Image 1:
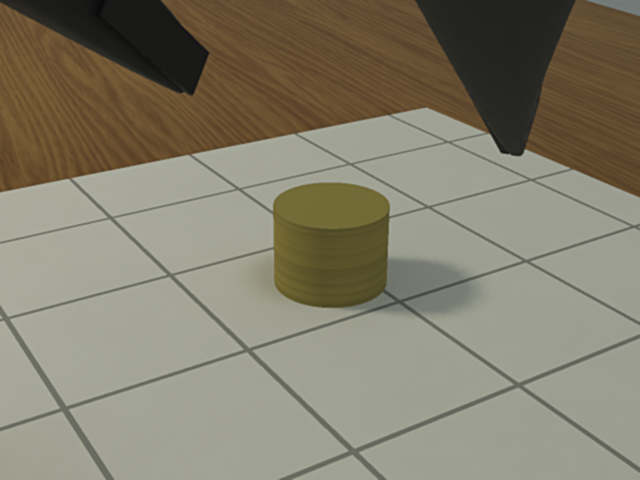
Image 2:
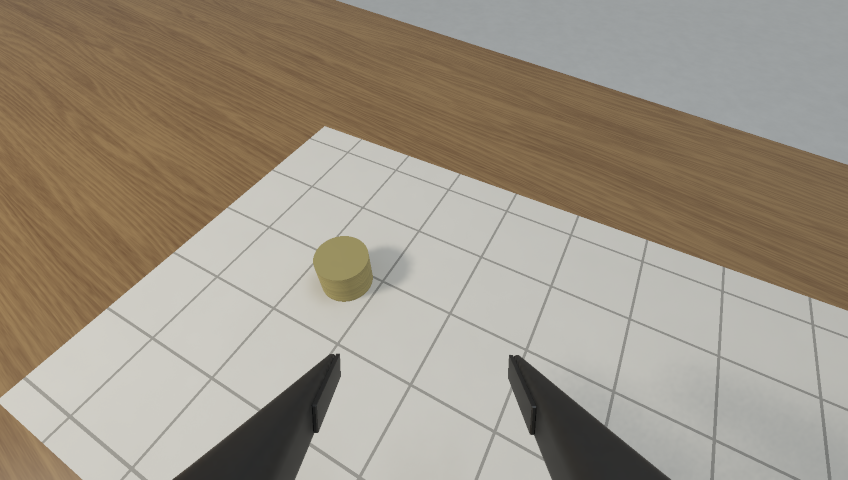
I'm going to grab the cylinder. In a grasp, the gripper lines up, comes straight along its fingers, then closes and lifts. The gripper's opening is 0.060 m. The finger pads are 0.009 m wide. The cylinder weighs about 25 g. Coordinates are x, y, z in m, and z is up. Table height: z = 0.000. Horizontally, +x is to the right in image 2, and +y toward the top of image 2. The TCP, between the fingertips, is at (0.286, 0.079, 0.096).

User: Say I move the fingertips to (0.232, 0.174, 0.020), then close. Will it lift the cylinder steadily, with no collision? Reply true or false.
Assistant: true

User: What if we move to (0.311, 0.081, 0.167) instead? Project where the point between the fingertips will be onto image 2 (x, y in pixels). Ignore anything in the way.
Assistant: (540, 232)

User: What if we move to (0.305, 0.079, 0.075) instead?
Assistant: (471, 384)

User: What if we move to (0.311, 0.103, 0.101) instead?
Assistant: (489, 297)

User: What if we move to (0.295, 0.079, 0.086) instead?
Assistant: (447, 374)

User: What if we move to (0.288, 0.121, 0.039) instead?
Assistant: (427, 327)

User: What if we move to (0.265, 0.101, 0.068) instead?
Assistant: (377, 339)

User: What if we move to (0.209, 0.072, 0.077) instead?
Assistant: (223, 401)

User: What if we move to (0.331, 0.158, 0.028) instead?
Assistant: (495, 280)
